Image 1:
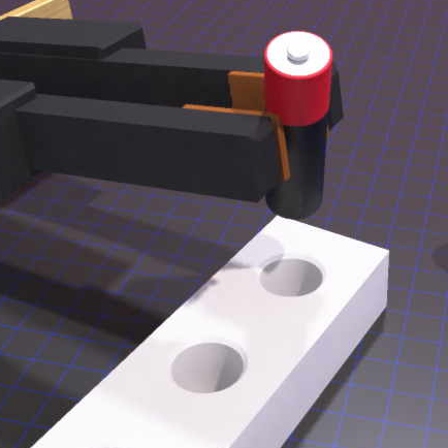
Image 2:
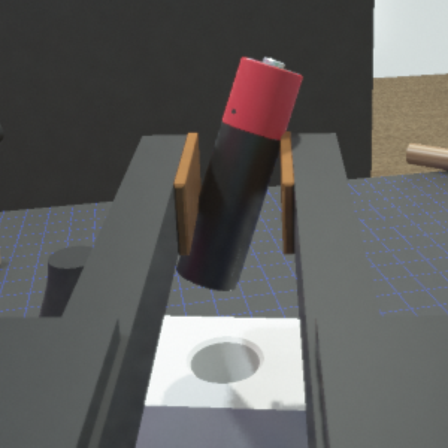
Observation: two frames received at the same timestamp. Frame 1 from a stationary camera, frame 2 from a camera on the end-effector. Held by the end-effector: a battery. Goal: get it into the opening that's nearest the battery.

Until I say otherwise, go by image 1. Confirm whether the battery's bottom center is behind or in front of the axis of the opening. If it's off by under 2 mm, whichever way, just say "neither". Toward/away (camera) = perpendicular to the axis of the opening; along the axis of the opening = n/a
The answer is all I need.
Behind
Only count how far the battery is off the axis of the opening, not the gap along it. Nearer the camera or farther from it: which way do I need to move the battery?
Nearer the camera.
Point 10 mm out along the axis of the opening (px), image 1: [290, 241]
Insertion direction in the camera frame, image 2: [0.02, 0.98, 0.21]
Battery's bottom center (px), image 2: [206, 278]
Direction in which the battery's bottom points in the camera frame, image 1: [-0.02, 0.70, 0.72]
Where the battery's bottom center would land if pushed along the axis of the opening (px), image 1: [294, 265]
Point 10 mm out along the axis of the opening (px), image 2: [223, 319]
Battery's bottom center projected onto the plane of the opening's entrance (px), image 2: [209, 361]
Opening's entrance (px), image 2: [225, 358]
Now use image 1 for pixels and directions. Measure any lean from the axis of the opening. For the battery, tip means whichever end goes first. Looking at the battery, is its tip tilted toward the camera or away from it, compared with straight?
away
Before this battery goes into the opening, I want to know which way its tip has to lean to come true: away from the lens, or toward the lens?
Toward the lens
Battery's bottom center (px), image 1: [293, 196]
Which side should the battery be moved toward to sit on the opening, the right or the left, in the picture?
left
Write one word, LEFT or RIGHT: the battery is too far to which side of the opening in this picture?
RIGHT
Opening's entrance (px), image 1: [291, 274]
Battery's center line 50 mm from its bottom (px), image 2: [272, 66]
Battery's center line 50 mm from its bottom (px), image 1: [298, 53]
